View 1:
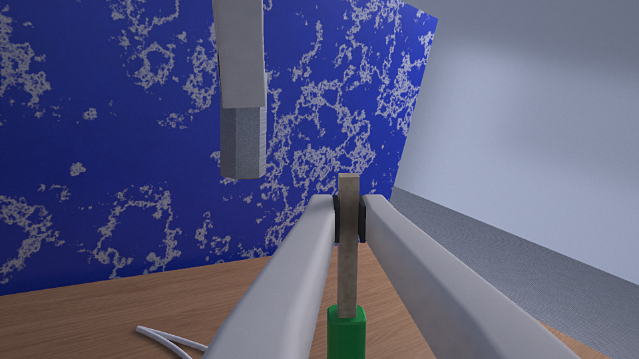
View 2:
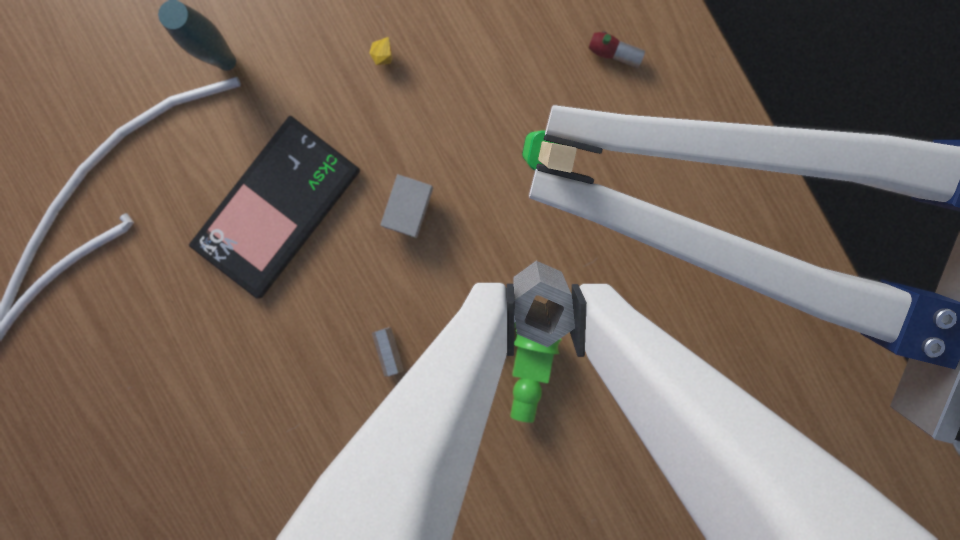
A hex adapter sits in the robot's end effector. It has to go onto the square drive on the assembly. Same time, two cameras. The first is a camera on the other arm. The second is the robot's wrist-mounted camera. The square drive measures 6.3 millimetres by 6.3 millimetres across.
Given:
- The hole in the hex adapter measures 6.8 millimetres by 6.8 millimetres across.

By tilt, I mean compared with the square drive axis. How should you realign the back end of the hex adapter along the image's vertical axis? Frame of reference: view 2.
Tilt it down
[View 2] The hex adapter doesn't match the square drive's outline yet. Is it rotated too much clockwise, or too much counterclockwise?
It's rotated too much clockwise.
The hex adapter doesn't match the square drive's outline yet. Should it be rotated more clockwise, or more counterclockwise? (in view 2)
It should be rotated more counterclockwise.
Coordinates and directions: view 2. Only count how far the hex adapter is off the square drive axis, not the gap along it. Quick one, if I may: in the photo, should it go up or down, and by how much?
Up, 34 mm
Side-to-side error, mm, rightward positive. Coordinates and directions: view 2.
-5 mm
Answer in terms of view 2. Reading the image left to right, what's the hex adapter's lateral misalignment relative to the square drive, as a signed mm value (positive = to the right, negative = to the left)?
-5 mm
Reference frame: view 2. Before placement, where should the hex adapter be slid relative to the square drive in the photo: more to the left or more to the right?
It should be slid more to the right.
